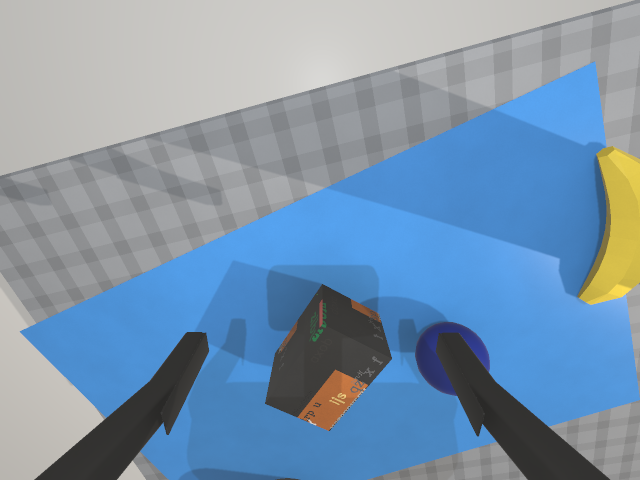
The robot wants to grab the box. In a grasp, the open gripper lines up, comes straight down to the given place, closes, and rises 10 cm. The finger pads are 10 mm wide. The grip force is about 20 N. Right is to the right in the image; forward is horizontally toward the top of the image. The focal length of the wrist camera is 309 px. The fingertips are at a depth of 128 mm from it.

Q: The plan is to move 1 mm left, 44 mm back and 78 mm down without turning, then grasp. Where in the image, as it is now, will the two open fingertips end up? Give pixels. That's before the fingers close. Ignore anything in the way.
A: (253, 317) and (388, 318)

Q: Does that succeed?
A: Yes

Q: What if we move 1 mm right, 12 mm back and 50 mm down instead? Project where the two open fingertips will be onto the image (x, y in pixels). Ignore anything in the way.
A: (241, 299) and (405, 300)

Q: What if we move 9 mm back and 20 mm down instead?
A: (224, 328) and (419, 329)
